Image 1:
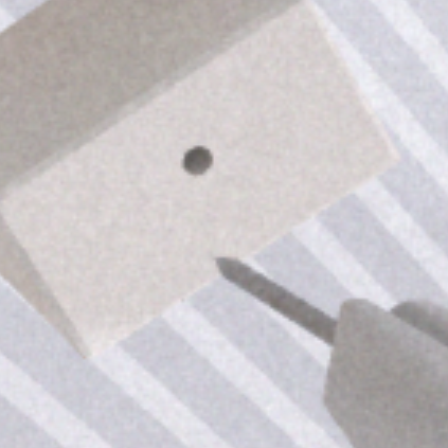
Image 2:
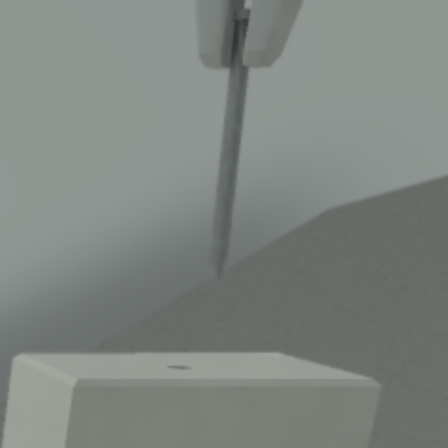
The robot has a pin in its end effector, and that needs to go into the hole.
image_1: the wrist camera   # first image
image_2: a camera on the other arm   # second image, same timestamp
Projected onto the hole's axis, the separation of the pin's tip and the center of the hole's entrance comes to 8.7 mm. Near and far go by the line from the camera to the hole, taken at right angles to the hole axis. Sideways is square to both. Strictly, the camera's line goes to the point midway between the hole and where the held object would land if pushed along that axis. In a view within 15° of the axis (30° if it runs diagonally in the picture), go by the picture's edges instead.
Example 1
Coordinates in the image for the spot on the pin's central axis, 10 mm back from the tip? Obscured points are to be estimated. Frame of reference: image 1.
[275, 296]

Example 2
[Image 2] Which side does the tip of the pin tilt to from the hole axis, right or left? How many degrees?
3° right

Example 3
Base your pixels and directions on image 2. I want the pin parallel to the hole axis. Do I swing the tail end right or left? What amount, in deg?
3° right

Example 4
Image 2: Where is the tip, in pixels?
[215, 285]

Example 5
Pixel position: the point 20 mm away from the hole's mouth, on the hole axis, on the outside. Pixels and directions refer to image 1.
[300, 222]

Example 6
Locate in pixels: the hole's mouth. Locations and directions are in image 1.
[197, 161]

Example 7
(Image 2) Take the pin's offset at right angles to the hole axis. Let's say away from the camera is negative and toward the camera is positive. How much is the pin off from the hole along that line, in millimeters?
-6 mm

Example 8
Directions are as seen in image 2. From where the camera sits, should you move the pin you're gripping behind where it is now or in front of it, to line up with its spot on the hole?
In front

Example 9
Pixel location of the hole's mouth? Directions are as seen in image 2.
[180, 367]

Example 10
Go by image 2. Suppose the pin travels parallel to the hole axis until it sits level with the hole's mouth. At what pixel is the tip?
[202, 360]

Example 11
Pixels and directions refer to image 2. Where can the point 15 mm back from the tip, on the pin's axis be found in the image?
[230, 147]

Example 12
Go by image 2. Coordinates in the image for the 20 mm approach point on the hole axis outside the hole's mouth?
[212, 182]

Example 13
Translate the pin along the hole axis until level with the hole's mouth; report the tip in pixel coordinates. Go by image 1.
[176, 230]

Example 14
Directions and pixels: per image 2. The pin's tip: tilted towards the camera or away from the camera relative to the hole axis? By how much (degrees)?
1° towards

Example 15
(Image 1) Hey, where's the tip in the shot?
[216, 259]
